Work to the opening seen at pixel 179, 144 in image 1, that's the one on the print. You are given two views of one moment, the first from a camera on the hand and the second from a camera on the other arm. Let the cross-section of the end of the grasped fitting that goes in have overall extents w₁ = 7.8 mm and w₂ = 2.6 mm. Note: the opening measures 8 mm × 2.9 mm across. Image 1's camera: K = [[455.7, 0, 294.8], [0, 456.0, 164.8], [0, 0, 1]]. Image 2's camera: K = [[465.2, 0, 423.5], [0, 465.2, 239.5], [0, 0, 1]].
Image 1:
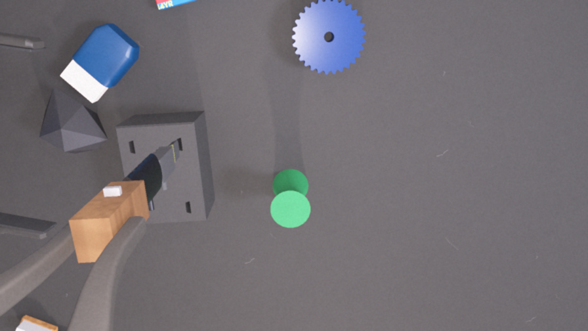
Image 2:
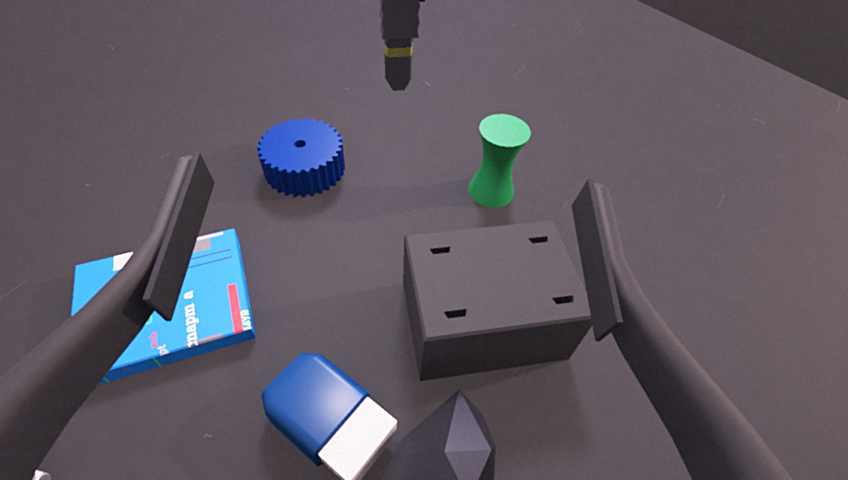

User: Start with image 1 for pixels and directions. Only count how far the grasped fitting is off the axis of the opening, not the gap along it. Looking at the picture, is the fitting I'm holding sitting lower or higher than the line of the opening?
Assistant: higher
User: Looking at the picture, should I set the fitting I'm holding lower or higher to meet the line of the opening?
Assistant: lower
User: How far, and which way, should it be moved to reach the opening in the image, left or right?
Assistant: 14 mm left
